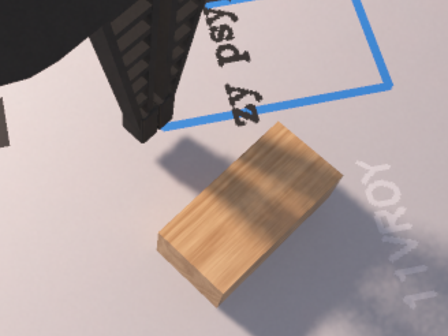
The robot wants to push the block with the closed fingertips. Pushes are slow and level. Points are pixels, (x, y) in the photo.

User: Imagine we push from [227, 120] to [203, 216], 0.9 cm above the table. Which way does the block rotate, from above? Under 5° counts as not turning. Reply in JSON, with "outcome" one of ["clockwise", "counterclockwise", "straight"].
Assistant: {"outcome": "counterclockwise"}
